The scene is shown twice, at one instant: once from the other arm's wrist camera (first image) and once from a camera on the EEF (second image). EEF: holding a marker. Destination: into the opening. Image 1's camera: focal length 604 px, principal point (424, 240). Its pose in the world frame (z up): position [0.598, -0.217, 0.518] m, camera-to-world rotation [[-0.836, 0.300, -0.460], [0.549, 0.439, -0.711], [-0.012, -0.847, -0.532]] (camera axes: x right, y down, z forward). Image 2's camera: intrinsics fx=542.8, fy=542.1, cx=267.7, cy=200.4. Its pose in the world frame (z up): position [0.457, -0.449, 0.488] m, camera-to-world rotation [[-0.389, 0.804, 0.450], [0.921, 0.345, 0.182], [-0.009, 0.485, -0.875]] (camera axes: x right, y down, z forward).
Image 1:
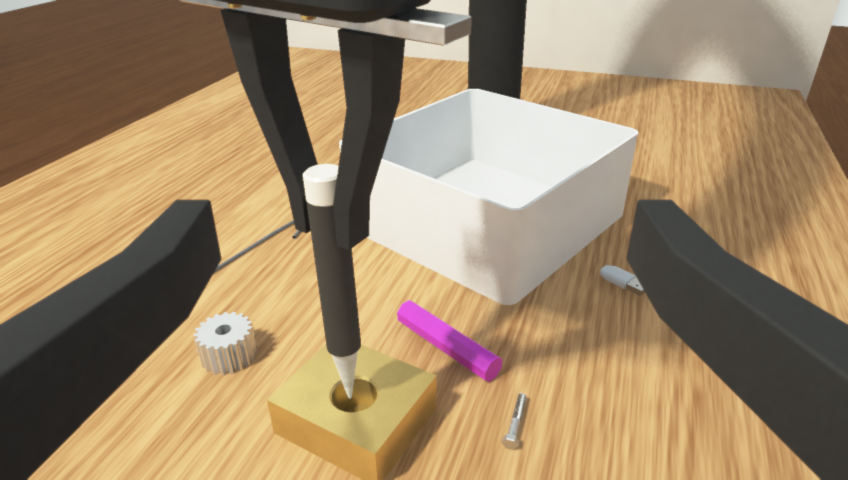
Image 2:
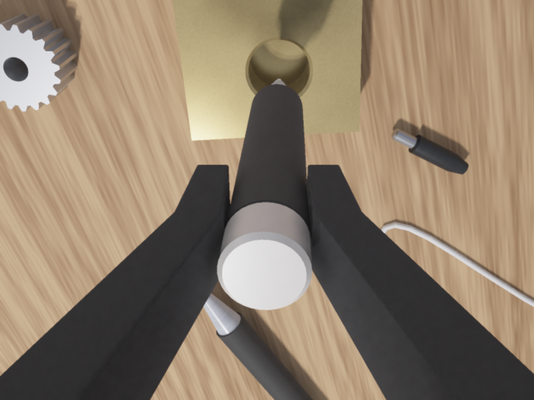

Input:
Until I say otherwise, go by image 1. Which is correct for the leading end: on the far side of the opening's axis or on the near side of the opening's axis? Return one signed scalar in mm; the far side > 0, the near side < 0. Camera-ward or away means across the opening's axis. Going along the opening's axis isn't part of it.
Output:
-2.4
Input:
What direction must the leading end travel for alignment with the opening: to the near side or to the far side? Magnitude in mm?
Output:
2.4 mm to the far side
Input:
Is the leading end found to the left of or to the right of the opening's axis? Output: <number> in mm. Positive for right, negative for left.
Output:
-2.3
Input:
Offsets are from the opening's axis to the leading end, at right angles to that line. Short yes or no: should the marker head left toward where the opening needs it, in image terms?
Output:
No
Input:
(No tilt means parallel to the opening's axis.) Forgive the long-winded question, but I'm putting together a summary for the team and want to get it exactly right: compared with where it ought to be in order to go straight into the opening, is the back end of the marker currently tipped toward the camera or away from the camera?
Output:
Away
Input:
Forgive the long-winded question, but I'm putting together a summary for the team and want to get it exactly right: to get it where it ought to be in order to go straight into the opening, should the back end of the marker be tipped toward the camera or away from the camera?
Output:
Toward
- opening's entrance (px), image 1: (354, 393)
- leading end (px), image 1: (350, 397)
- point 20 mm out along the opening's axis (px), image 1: (351, 365)
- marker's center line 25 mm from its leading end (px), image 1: (345, 360)
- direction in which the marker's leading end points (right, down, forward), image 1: [0.02, 0.86, 0.50]
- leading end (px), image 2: (279, 80)
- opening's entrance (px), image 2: (279, 71)
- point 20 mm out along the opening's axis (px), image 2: (279, 87)
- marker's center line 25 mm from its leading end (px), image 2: (277, 100)
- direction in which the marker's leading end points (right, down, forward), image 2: [0.04, -0.47, 0.88]
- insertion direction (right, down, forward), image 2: [0.01, -0.48, 0.87]
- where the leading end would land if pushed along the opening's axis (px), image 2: (279, 80)
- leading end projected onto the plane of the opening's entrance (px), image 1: (350, 397)
